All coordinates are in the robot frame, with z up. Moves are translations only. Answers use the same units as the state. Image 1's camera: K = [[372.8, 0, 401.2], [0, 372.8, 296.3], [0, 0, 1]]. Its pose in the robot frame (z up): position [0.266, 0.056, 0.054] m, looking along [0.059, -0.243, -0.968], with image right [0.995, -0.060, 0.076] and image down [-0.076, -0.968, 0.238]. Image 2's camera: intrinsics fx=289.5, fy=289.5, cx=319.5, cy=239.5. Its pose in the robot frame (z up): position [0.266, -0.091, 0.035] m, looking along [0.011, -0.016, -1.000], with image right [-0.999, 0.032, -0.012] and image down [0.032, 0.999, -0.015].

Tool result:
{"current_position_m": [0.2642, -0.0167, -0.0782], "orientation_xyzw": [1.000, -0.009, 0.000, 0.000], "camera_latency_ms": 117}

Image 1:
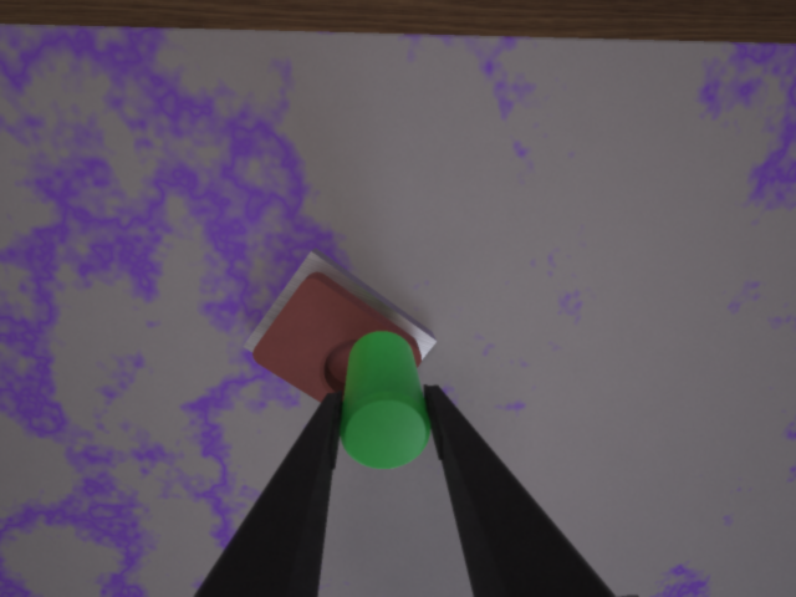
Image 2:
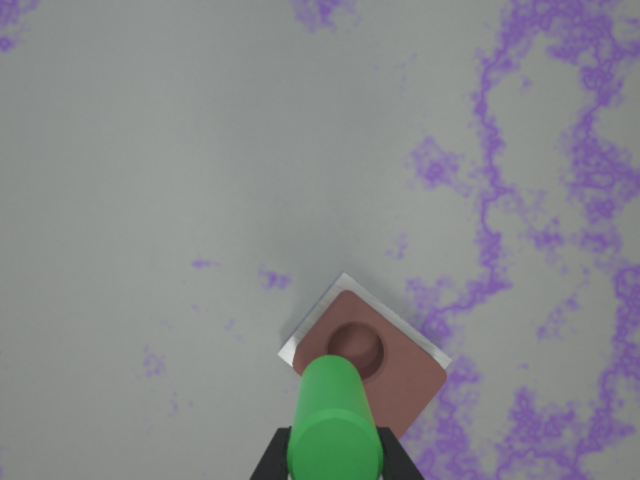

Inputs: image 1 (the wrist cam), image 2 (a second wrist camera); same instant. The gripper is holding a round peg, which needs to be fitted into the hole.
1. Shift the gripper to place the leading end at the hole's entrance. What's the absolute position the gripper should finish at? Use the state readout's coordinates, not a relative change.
[0.2493, -0.0279, -0.0908]
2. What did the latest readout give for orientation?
[1.000, -0.009, 0.000, 0.000]
